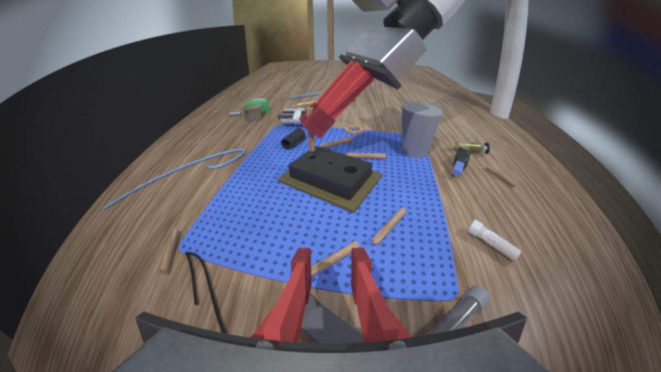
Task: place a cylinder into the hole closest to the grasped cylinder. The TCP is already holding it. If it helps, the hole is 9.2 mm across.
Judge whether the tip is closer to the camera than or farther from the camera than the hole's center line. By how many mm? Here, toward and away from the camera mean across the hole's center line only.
Hard to tell from this view: somewhere between 8 mm closer and 2 mm farther. A closer look or another angle would help.
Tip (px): (311, 151)
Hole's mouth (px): (312, 156)
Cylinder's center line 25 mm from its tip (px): (311, 133)
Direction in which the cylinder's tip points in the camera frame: [0.00, 0.78, 0.62]
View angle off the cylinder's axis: 60°
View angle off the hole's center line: 59°
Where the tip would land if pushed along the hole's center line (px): (312, 156)
